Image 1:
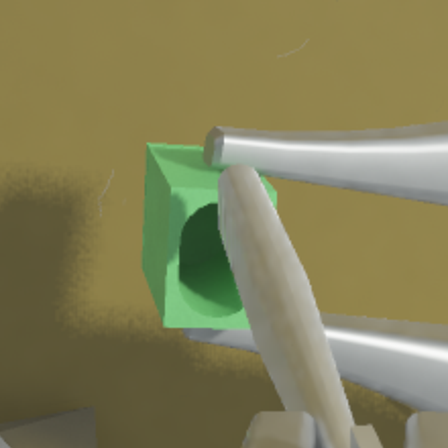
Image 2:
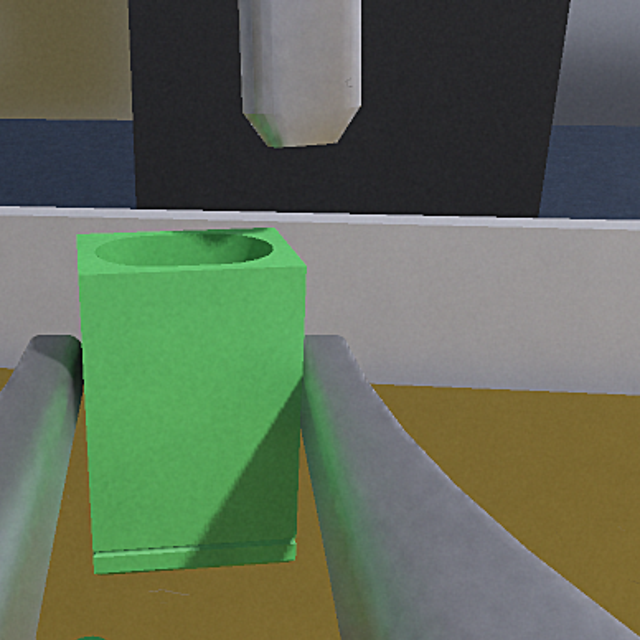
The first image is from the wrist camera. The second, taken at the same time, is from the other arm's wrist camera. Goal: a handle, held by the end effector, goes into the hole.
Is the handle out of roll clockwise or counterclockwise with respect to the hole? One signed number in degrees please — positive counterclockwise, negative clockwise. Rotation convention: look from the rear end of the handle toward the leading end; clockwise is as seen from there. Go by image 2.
7
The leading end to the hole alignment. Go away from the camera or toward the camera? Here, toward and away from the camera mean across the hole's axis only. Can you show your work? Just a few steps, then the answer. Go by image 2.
Image 2: leading end at (302, 143), hole at (184, 249)
Image 1: leading end at (237, 199), hole at (219, 260)
Let g be the gap along the axis, d the offset away from image 2's camera, and s the offset to the right in image 2
s ≈ 14.1 mm
In image 2 it looks 12.2 mm out along the axis: 0.97 g + 0.25 d - 0.01 s = 12.2
In image 1 it looks 7.8 mm across the axis (right is positive): -0.74 d + 0.67 s = 7.8
Solving: g = 12.1 mm, d = 2.2 mm
=> toward
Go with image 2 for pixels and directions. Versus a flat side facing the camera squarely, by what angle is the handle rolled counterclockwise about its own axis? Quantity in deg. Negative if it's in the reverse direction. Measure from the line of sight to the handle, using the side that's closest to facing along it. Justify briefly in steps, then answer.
Across its leading end, its midline runs from (268, 146) to (336, 141)
Square to the camera, that would run from (267, 145) to (338, 142)
So it's rolled about 19° counterclockwise
=> 19
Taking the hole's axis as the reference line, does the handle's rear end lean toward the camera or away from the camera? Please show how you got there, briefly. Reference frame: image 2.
Leading end at (302, 143)
10 mm back along its center line: (300, 55)
If it were straight, that would be at (305, 55)
The difference has a component of 0.4 px away from the camera
At about 0.78 px/mm, that's 0.4 / 0.78 = 0.5 mm
Its rear end leans asin(0.5 / 10) = 3° that way, so its leading end points toward the camera
=> away
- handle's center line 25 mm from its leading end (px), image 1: (255, 244)
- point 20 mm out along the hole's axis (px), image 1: (239, 294)
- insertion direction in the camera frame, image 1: [-0.24, -0.44, 0.86]
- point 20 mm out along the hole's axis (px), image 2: (182, 78)
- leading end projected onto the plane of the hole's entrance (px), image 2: (299, 245)
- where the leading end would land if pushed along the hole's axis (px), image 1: (225, 183)
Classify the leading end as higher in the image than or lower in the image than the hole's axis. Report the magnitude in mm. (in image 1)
higher, 14.1 mm
